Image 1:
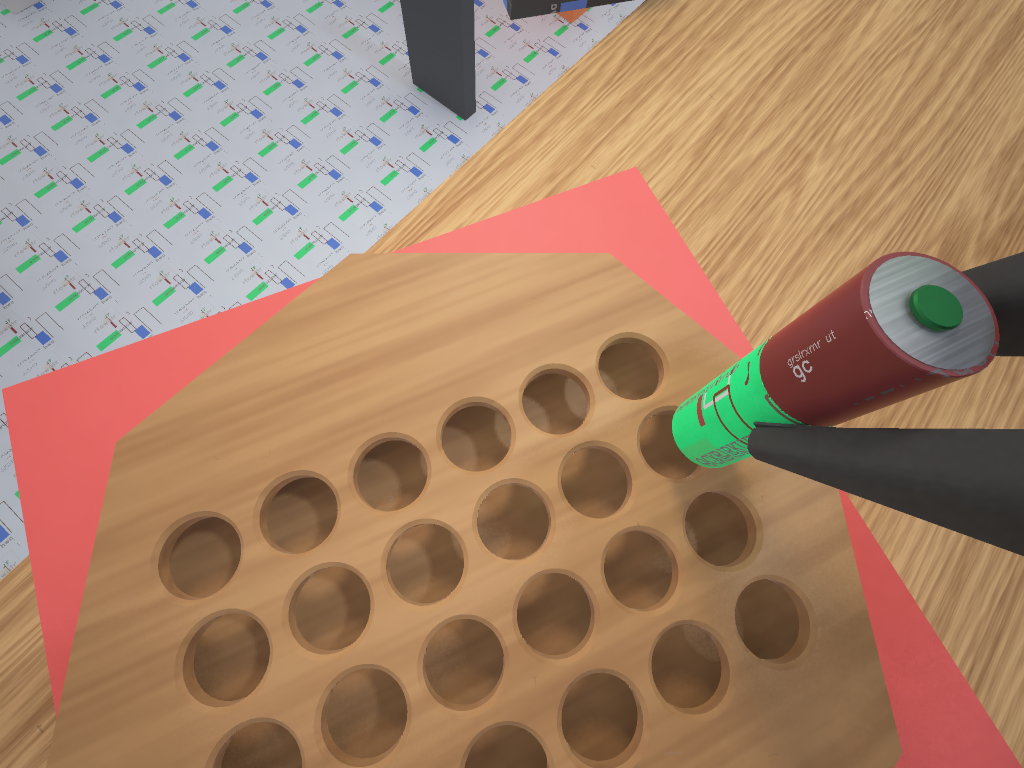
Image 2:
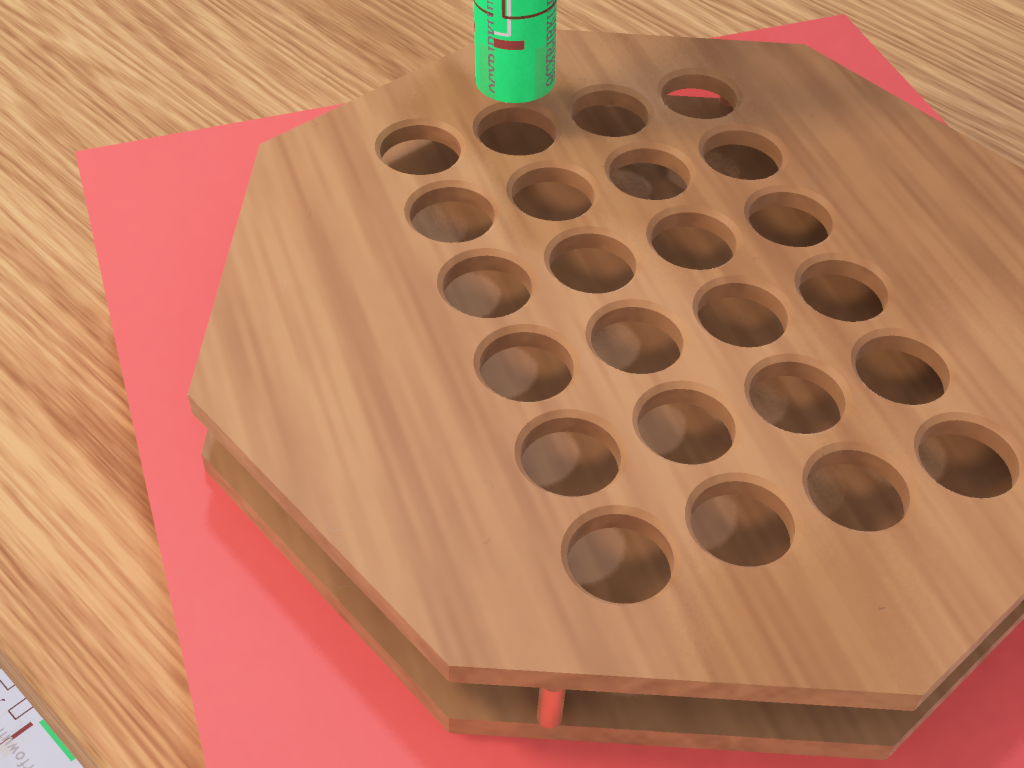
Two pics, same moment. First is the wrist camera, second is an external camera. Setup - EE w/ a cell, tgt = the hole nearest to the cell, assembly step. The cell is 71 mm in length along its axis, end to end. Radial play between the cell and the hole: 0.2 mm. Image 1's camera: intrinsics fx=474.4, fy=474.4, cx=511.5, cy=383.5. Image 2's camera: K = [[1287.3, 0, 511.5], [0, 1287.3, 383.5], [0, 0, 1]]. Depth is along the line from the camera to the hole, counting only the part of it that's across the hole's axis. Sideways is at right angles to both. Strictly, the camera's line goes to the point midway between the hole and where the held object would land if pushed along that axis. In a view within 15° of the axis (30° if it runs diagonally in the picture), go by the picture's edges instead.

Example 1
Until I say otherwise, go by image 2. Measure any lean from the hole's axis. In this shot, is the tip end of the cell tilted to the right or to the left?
It's tilted to the right.

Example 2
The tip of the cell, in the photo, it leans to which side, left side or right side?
right

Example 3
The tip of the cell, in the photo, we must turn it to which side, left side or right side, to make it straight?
left

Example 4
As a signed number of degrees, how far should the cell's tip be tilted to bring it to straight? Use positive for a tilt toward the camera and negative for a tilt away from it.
-2°

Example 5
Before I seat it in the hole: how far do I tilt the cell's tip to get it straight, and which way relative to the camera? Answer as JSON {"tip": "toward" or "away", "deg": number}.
{"tip": "away", "deg": 2}

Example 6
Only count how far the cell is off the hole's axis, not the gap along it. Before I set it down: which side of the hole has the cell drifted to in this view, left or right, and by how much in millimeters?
Left, 1.1 millimeters

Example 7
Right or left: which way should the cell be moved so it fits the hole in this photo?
right

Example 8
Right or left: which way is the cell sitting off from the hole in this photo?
left

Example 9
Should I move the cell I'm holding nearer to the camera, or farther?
I should move it nearer.

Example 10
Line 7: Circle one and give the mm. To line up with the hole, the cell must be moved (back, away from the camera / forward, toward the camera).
Forward, toward the camera, 5.1 mm

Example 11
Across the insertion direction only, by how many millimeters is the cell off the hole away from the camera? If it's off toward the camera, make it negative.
+5.1 mm
